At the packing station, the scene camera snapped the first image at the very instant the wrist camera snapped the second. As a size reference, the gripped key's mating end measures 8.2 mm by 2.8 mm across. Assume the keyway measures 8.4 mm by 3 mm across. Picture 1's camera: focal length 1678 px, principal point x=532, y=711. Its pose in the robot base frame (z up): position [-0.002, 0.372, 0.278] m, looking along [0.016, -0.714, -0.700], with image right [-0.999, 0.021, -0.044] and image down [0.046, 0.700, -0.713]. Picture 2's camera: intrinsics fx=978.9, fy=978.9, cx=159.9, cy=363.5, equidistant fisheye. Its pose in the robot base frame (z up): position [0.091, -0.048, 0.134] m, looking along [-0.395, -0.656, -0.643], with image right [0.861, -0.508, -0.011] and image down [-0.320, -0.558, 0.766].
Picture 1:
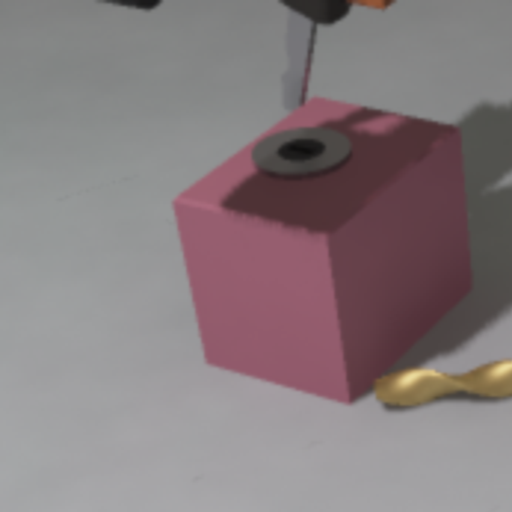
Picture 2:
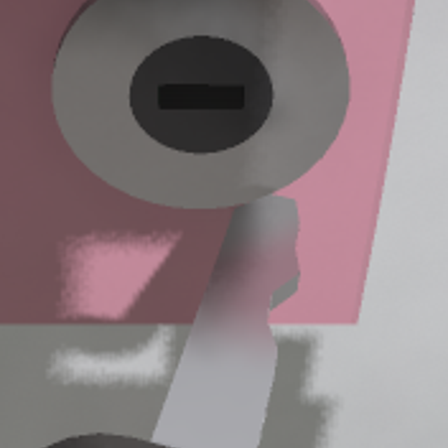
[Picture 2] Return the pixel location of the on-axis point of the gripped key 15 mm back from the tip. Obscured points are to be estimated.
x=245, y=322
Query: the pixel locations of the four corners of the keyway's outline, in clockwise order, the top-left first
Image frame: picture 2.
x=158, y=84, x=244, y=84, x=243, y=109, x=158, y=109
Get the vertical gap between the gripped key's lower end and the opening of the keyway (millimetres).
8.0
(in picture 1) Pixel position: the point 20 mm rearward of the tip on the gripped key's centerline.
x=299, y=45
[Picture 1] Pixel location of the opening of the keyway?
x=301, y=149
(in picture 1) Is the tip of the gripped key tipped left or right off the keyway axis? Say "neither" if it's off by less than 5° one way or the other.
left
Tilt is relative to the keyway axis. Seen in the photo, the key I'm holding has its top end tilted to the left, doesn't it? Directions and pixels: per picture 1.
No
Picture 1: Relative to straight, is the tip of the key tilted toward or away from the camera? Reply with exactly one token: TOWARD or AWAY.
AWAY
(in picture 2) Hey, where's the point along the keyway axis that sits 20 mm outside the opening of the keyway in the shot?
x=206, y=233
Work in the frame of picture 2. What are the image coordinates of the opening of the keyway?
x=201, y=97
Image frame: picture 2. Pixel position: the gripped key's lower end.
x=281, y=206
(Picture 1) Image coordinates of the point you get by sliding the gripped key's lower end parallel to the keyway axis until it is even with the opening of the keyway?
x=293, y=134
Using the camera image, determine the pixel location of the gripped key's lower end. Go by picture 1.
x=289, y=108
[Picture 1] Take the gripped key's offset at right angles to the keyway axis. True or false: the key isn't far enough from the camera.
False
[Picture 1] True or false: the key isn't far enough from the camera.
False
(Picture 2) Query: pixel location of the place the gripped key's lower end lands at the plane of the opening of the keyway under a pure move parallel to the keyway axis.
x=275, y=156
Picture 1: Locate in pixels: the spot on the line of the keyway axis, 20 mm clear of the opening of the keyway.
x=291, y=83
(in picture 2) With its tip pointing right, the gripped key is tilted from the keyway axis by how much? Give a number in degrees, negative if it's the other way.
17
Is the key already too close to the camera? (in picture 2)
No
